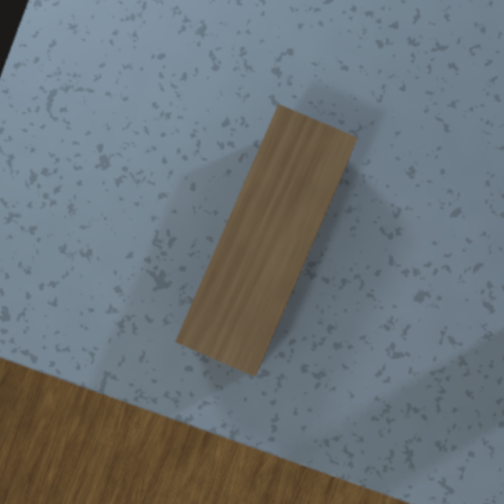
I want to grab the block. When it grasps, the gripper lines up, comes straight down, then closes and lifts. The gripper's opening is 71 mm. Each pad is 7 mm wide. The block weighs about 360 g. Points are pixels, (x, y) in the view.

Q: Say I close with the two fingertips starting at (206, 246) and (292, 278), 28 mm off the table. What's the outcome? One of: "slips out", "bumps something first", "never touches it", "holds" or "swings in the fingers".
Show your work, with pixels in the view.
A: Way in: a finger hits the block at (296, 273).
Answer: bumps something first
